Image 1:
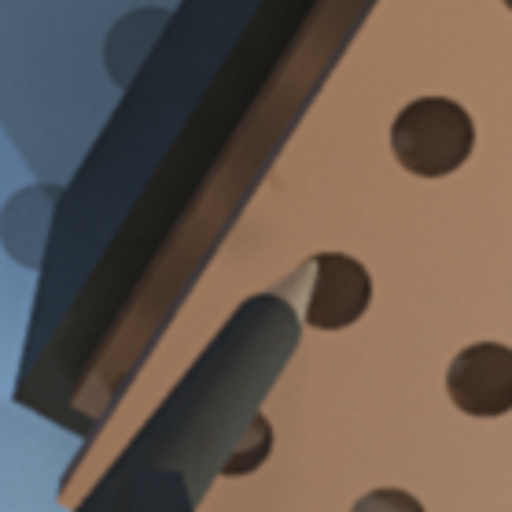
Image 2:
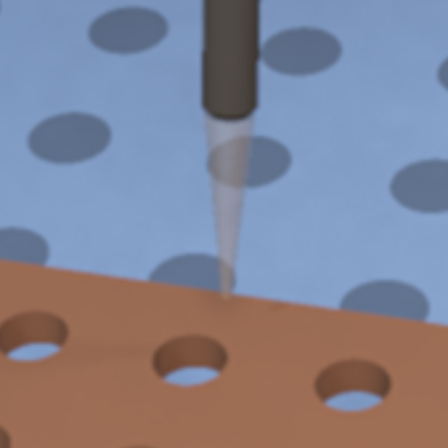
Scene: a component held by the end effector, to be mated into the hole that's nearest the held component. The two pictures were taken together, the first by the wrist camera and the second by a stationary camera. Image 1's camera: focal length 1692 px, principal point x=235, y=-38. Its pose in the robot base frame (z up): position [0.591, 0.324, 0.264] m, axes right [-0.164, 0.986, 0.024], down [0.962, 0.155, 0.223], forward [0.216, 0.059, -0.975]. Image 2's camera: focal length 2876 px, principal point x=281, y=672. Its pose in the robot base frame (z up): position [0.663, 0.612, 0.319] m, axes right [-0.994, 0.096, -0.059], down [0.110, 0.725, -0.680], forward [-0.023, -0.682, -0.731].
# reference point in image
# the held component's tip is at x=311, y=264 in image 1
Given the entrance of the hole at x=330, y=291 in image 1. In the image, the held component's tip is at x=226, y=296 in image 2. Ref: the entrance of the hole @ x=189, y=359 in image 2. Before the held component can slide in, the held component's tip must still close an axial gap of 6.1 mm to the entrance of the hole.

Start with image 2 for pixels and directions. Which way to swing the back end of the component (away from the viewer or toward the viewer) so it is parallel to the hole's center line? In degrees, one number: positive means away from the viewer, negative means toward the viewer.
-15
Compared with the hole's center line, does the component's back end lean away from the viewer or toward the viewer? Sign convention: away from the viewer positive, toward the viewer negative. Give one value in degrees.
15
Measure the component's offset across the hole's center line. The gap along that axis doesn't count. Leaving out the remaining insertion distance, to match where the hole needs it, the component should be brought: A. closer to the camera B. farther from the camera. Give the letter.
A
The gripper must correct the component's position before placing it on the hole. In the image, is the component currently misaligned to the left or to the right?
To the right
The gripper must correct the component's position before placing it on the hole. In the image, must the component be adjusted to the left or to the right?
To the left
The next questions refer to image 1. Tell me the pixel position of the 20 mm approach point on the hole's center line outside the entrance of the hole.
x=346, y=377
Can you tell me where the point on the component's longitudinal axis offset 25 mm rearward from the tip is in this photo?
x=262, y=333
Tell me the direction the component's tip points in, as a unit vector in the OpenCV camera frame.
[0.22, -0.07, 0.97]
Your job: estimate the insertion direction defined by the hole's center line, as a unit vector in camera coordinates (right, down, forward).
[-0.02, -0.22, 0.97]
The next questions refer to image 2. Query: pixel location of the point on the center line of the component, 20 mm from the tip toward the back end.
x=229, y=135
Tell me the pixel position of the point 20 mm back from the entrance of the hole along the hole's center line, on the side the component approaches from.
x=175, y=225
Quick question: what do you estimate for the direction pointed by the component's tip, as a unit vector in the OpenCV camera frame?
[-0.03, 0.85, 0.52]
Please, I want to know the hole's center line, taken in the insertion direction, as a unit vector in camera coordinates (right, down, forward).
[0.06, 0.68, 0.73]
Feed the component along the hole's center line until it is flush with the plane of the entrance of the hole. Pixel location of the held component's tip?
x=230, y=336
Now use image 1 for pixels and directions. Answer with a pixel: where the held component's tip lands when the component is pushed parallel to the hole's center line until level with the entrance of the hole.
x=307, y=241
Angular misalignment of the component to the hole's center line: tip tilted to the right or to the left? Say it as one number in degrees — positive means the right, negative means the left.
12
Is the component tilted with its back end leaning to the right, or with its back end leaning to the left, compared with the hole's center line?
Left
